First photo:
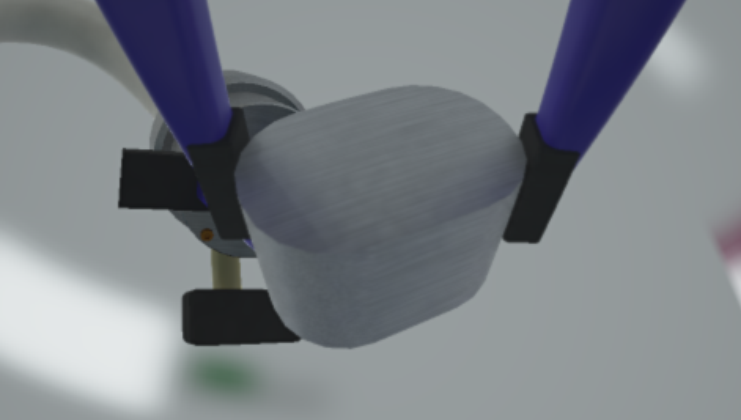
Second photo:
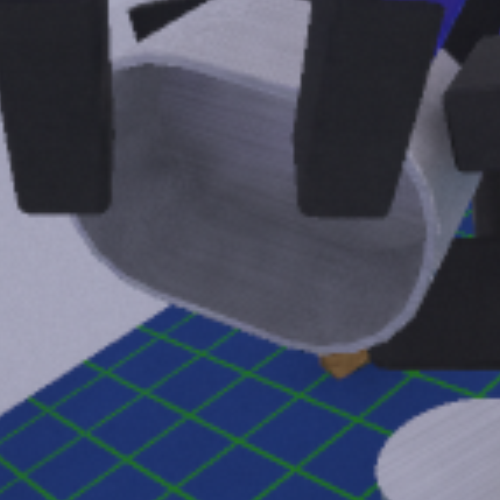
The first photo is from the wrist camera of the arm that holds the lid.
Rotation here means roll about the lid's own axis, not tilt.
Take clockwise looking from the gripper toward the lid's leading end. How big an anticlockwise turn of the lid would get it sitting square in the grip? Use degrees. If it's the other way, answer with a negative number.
-25

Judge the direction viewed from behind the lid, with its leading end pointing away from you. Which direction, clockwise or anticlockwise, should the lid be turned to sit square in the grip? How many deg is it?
clockwise, 25 deg
